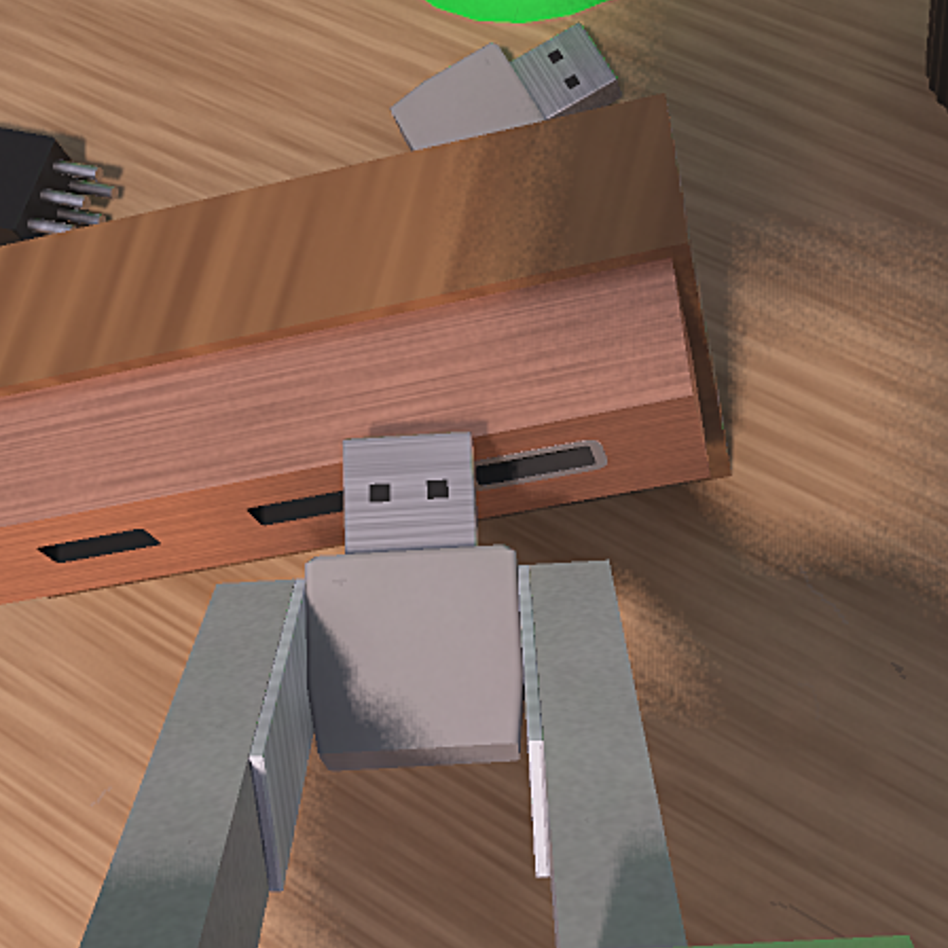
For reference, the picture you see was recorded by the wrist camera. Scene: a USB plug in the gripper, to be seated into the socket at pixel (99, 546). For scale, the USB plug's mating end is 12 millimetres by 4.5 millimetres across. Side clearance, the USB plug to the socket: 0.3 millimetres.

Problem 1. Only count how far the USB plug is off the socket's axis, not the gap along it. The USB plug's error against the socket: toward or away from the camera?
Toward
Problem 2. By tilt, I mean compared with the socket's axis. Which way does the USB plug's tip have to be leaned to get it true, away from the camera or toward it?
Away
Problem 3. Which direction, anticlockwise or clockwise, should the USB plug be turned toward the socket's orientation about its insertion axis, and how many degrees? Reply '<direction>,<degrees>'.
anticlockwise,11
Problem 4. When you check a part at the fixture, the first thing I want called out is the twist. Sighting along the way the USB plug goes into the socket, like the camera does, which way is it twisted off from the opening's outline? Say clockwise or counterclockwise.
clockwise
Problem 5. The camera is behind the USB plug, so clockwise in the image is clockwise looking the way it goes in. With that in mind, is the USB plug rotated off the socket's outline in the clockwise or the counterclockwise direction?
It's rotated off in the clockwise direction.
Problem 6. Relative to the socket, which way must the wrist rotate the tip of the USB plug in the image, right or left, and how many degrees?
Left, 2 degrees
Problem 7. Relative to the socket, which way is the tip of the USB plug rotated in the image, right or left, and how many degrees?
Right, 2 degrees
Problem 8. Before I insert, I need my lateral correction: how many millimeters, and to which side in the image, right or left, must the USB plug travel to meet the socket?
31.1 mm, left
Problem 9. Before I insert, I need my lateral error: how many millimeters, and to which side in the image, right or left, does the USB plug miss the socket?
31.1 mm, right
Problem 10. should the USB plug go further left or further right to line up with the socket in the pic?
further left
